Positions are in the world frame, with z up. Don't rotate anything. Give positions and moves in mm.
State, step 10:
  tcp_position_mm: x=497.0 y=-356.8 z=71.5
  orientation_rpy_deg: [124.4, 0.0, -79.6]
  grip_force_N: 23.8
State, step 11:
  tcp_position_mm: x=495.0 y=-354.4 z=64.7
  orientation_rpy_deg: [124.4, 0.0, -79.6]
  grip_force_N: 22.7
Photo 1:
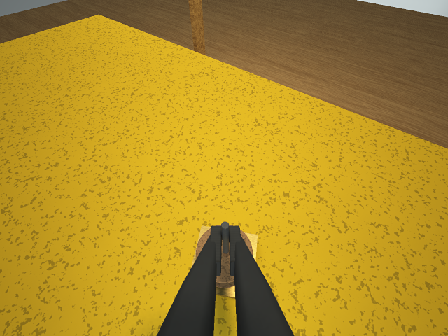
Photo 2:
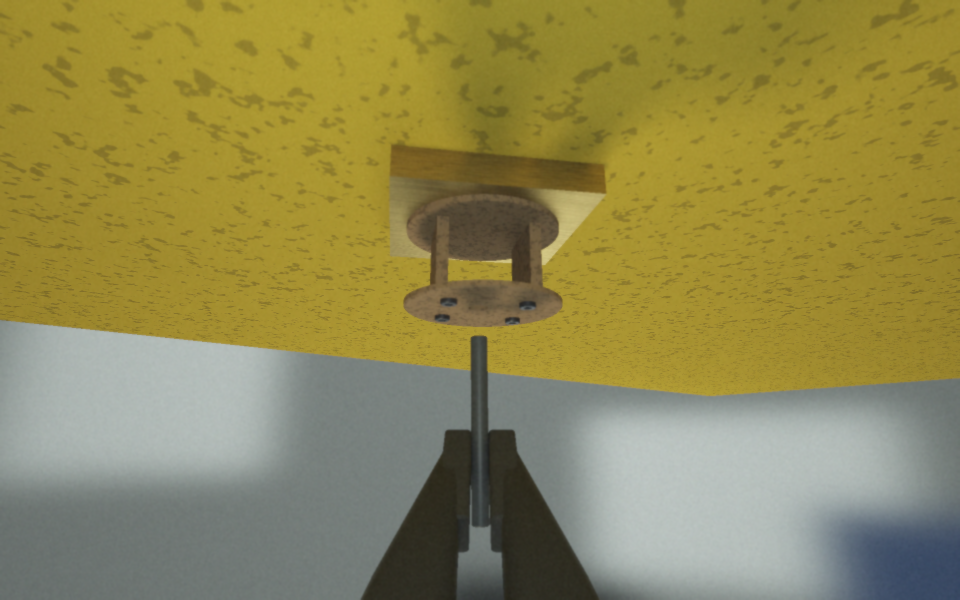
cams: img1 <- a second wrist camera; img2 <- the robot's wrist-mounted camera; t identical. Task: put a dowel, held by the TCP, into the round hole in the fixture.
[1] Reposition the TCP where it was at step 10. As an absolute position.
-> x=497.0 y=-356.8 z=71.5

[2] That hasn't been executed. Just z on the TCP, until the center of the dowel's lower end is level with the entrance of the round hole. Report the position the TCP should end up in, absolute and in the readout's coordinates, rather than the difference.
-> x=495.0 y=-354.4 z=57.1

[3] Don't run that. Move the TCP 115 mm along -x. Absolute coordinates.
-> x=380.0 y=-354.4 z=64.7
